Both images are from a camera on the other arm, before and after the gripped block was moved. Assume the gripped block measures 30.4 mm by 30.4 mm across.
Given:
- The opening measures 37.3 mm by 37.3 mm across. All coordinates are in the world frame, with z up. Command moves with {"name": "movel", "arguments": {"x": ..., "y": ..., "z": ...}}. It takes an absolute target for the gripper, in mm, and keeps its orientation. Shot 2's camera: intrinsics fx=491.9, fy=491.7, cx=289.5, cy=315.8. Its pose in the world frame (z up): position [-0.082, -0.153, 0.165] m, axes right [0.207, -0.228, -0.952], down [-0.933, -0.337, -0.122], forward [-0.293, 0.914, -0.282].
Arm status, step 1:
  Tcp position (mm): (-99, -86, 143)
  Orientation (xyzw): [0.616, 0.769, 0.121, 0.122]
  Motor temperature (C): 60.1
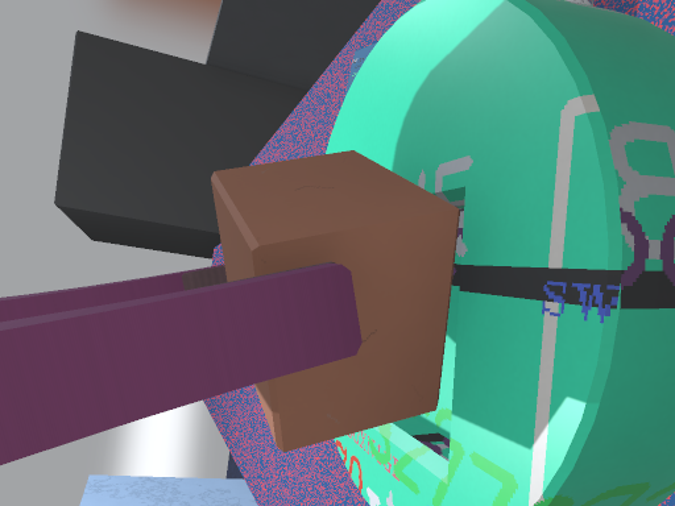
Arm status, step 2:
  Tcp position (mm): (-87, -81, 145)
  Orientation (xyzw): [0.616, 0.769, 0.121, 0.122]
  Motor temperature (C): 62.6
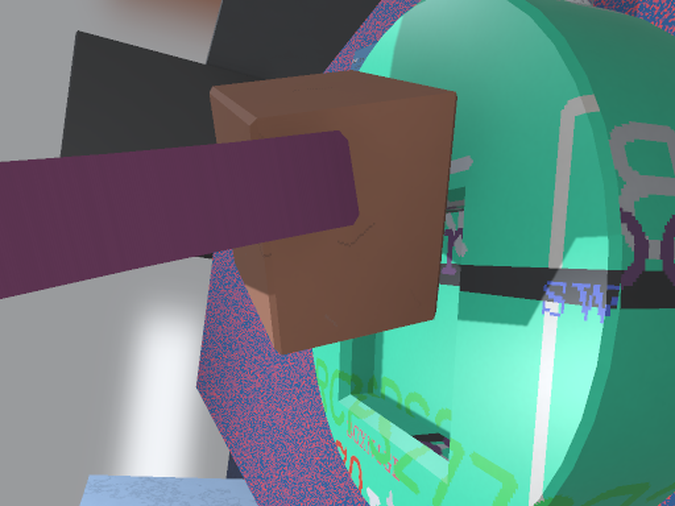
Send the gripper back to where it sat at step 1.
{"name": "movel", "arguments": {"x": -99, "y": -86, "z": 143}}
